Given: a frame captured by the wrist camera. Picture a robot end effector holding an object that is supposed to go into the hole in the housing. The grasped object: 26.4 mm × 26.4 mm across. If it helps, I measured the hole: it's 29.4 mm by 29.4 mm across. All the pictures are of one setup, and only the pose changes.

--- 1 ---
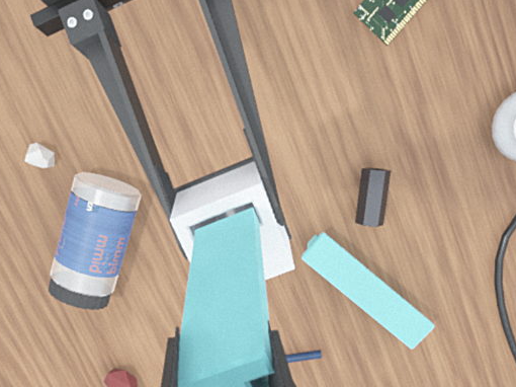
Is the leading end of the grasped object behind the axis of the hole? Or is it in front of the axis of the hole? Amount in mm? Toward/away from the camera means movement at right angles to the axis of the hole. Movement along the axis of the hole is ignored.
In front, 0.4 mm
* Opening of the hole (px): (233, 245)
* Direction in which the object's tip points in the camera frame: [0.01, -0.47, 0.88]

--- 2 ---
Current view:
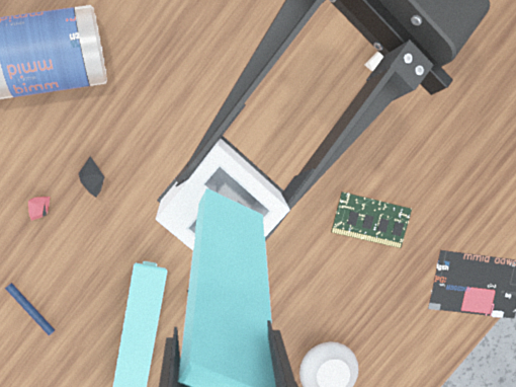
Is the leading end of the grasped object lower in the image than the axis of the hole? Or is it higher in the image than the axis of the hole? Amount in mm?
Lower, 3.0 mm
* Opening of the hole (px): (222, 214)
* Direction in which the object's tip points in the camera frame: [0.01, -0.55, 0.83]
